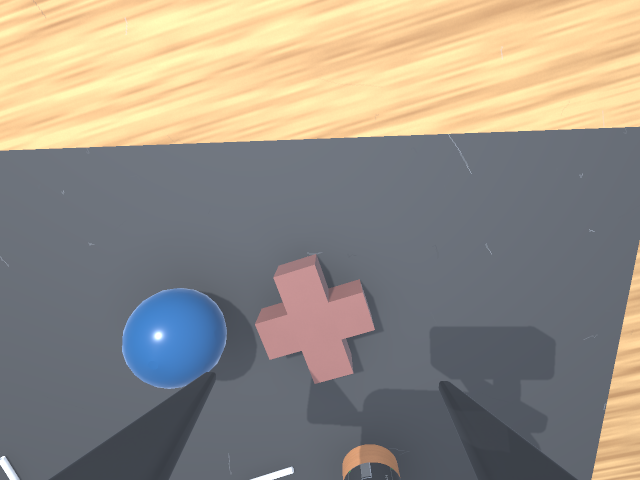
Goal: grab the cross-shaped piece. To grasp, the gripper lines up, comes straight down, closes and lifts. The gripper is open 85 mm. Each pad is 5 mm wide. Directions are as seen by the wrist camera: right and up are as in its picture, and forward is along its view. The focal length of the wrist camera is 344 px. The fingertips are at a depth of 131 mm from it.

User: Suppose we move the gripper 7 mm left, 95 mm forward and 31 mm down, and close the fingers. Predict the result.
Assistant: It slips out as the fingers close.

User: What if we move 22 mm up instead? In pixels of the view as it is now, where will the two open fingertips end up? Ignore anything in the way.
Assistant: (215, 320) and (438, 327)

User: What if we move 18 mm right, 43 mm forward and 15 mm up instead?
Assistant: (276, 313) and (444, 319)

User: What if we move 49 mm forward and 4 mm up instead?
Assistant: (244, 332) and (406, 337)

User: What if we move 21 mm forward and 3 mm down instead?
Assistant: (230, 364) and (422, 372)

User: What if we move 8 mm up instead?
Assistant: (215, 356) and (438, 364)

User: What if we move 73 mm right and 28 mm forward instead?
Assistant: (390, 352) and (575, 359)
